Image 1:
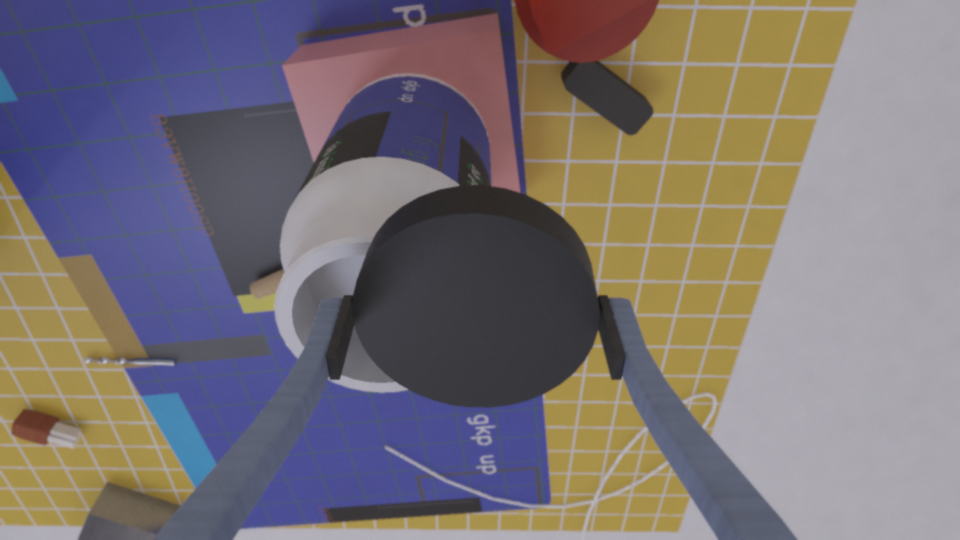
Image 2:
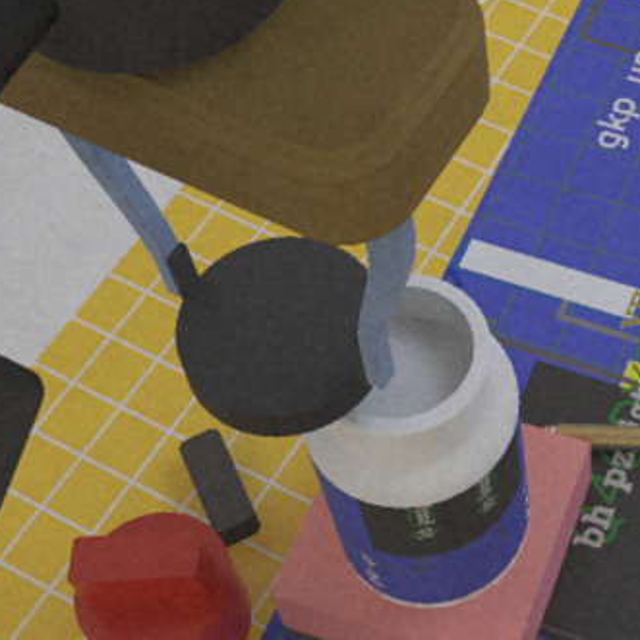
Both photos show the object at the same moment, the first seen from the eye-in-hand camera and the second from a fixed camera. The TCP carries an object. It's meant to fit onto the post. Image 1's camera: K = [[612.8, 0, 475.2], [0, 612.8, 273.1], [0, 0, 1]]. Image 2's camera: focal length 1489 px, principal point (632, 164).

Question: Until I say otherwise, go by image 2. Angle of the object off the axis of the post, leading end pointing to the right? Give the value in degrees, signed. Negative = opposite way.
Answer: -2

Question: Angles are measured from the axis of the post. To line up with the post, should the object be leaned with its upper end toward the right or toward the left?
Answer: Its upper end should be leaned toward the left.

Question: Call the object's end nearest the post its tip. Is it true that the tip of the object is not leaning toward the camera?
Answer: Yes

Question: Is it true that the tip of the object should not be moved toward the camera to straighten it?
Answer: No
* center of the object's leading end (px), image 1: (477, 287)
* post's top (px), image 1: (374, 323)
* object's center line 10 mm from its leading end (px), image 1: (475, 313)
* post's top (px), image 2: (398, 350)
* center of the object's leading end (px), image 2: (286, 345)
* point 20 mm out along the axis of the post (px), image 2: (390, 313)
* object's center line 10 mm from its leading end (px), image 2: (282, 328)
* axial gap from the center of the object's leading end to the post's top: 3.6 mm
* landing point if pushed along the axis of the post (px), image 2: (289, 352)
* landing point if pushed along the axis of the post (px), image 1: (477, 279)
